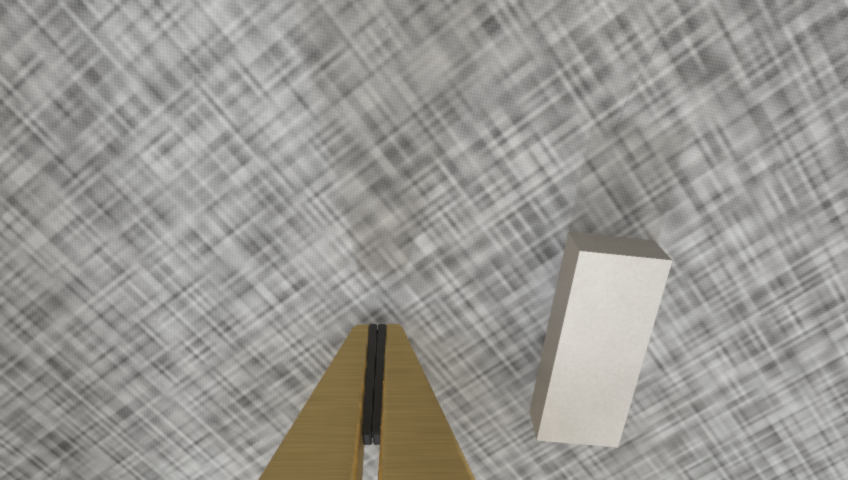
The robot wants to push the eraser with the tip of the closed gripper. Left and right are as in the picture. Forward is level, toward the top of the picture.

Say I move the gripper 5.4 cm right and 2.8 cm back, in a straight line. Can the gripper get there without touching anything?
No.

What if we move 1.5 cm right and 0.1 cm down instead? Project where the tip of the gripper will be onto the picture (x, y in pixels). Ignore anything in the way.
(440, 327)

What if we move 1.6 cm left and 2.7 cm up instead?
(286, 400)

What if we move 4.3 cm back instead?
(382, 470)
